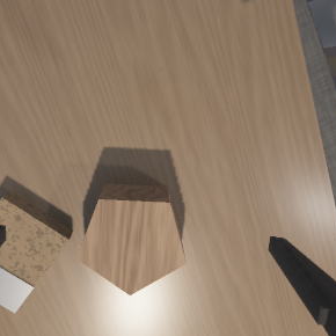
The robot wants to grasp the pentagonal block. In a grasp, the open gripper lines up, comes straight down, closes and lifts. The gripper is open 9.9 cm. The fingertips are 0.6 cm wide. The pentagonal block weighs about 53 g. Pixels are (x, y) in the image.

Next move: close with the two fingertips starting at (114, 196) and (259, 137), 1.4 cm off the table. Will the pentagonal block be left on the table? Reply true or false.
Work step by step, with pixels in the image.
Way in: a finger hits the pentagonal block at (108, 201).
Answer: true
